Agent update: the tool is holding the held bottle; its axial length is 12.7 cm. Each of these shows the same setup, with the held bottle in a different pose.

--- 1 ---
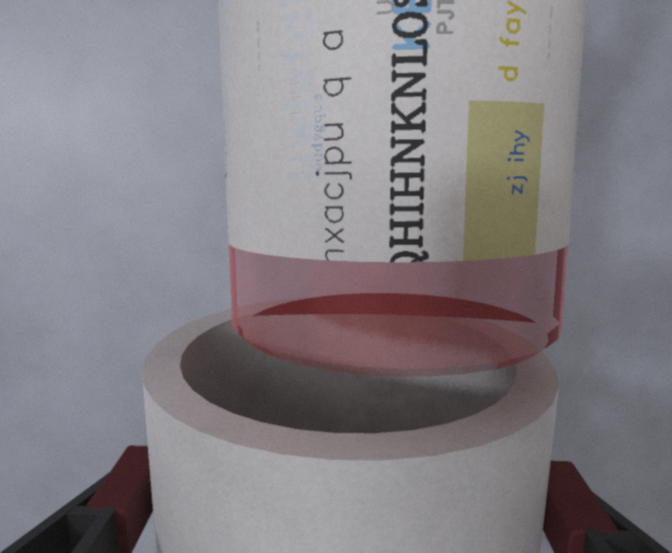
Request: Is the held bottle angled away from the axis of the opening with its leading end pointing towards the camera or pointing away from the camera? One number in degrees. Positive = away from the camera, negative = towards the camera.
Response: -3
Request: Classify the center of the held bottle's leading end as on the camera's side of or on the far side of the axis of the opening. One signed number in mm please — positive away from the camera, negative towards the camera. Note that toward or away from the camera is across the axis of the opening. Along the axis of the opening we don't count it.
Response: -0.1
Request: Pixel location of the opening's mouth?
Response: [344, 350]
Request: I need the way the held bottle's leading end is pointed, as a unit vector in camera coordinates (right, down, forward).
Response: [0.02, 0.98, 0.18]

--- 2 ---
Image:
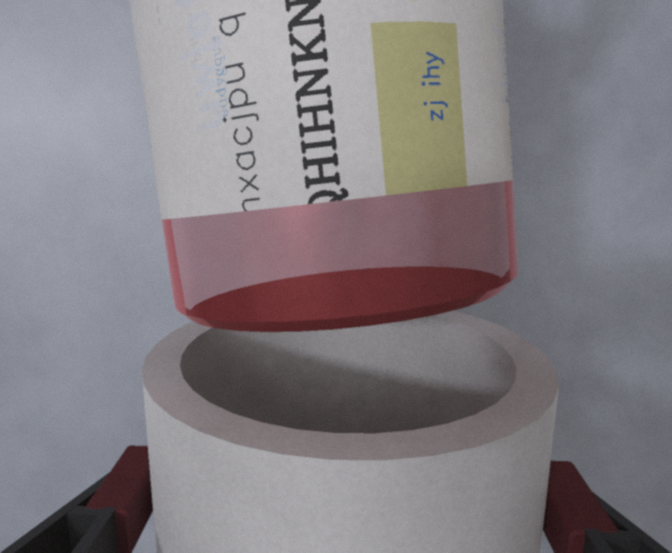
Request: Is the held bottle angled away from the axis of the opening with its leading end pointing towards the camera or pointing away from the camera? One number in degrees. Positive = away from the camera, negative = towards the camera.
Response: -5
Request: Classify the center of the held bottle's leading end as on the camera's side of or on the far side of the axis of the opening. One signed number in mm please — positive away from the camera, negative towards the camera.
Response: -4.7
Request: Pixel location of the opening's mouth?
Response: [344, 350]
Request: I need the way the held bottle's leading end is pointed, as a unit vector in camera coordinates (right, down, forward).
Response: [0.11, 0.98, 0.14]

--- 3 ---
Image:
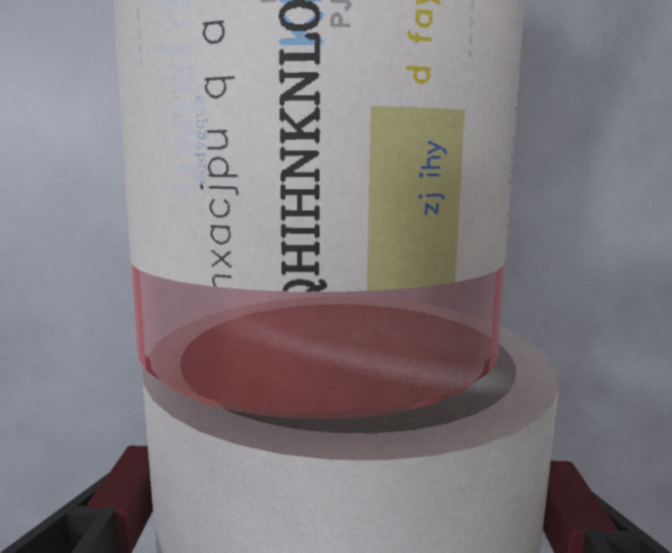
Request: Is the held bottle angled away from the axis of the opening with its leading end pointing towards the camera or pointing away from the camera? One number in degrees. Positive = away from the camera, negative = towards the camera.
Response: -2
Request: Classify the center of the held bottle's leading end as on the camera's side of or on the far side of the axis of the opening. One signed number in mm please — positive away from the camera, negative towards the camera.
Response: -11.5
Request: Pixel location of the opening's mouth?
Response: [344, 350]
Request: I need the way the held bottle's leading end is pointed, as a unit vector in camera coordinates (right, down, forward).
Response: [0.00, 0.98, 0.20]

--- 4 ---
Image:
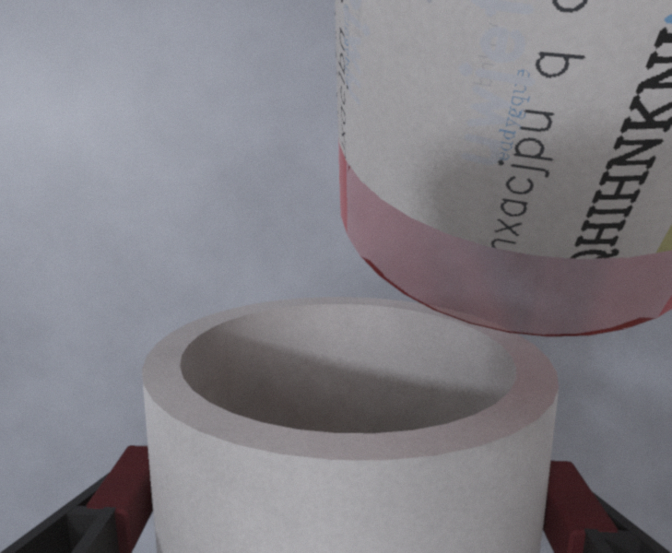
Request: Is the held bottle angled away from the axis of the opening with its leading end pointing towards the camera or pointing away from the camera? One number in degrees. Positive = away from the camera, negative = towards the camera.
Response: 32
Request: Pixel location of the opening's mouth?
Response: [344, 350]
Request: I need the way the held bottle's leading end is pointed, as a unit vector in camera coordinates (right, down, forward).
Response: [0.07, 0.69, 0.72]

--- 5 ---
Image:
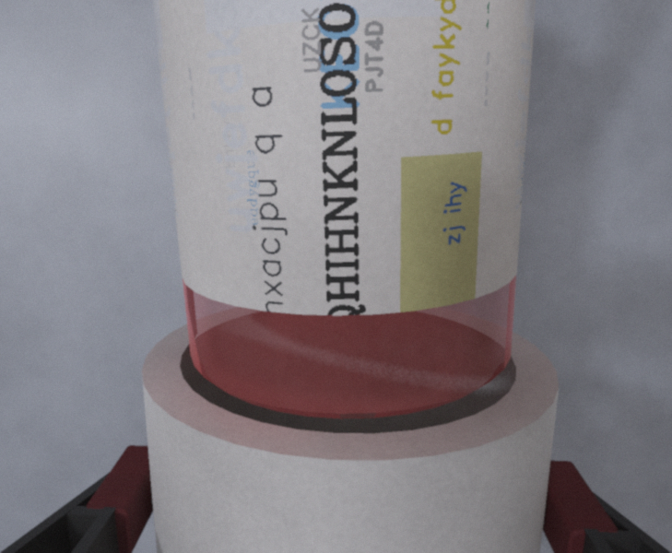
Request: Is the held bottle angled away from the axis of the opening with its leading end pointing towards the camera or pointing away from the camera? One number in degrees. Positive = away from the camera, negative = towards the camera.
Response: 2
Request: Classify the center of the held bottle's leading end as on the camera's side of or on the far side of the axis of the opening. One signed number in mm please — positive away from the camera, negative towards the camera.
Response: -0.2
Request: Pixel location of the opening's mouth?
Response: [344, 350]
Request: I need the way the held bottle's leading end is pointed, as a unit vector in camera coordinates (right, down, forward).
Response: [0.04, 0.96, 0.27]

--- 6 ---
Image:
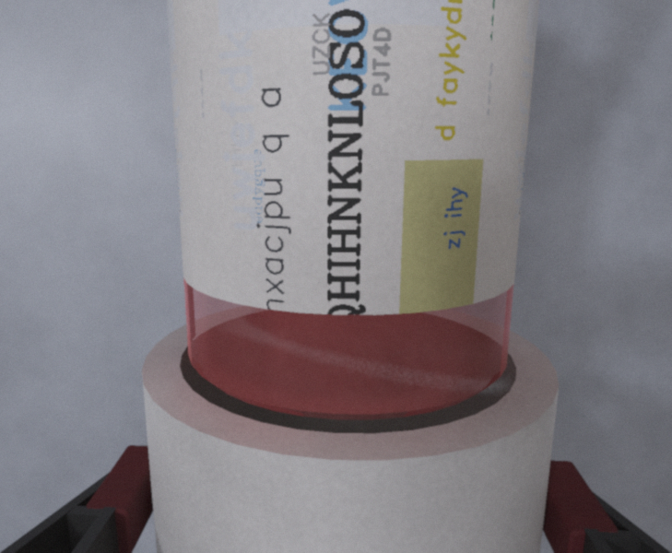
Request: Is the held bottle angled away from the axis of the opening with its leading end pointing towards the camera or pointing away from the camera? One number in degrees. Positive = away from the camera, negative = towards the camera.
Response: 0
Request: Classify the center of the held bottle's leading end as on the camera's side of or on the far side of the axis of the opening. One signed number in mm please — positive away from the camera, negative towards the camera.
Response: 0.0
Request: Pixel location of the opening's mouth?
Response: [344, 350]
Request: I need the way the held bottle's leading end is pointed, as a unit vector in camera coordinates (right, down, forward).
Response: [0.01, 0.97, 0.24]

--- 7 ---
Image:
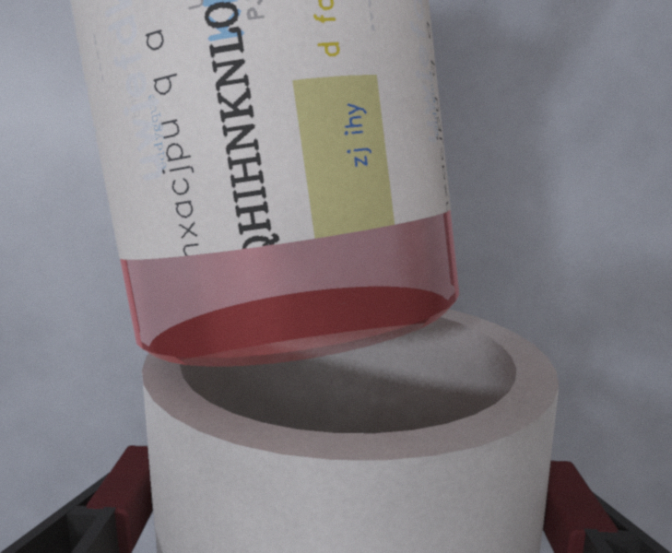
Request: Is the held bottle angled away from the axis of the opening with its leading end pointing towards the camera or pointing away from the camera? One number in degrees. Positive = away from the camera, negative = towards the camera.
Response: -5
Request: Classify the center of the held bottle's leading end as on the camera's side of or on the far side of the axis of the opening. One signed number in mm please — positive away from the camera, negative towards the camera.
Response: -1.4
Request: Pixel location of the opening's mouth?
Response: [344, 350]
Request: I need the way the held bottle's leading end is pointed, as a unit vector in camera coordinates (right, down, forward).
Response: [0.14, 0.98, 0.14]

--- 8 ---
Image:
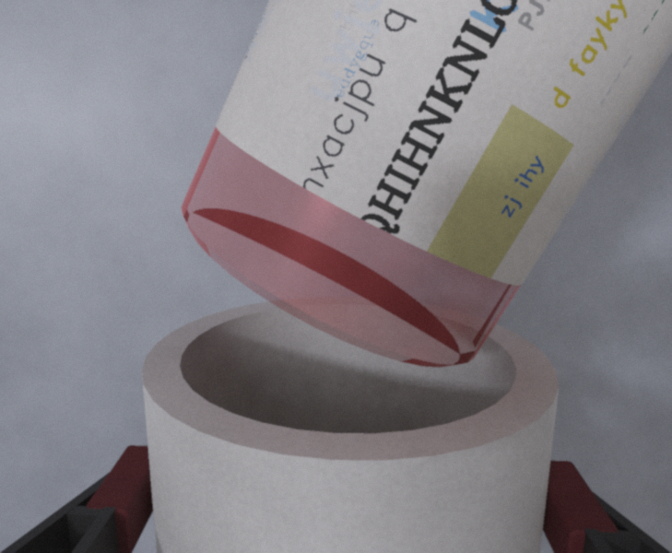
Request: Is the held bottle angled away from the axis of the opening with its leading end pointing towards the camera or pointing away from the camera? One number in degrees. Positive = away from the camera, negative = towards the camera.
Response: 2
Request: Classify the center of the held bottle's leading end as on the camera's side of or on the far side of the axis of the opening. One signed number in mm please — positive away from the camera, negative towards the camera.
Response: -0.4
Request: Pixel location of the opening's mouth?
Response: [344, 350]
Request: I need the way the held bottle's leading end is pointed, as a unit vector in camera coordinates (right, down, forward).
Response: [-0.44, 0.86, 0.27]
